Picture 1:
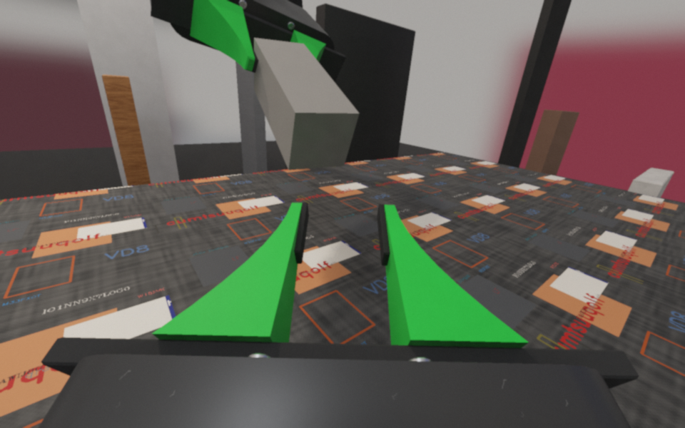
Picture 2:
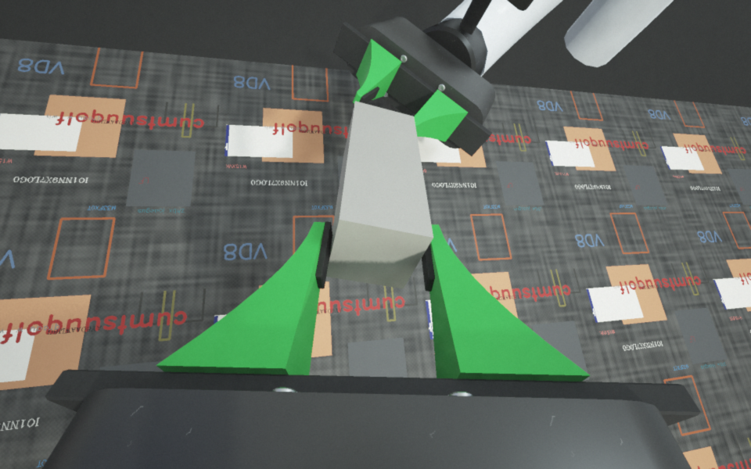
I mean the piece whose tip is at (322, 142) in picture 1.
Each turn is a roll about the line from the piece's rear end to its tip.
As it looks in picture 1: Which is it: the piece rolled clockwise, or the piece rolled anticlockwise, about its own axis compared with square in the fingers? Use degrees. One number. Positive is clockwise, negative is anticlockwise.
-13.8
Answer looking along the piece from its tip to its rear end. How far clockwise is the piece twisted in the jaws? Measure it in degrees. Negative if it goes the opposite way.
-13.8
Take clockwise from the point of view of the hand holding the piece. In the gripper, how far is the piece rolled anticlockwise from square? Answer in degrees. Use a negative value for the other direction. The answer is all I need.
-13.8
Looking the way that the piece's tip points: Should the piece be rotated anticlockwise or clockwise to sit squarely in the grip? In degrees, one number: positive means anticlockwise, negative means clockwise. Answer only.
+13.8
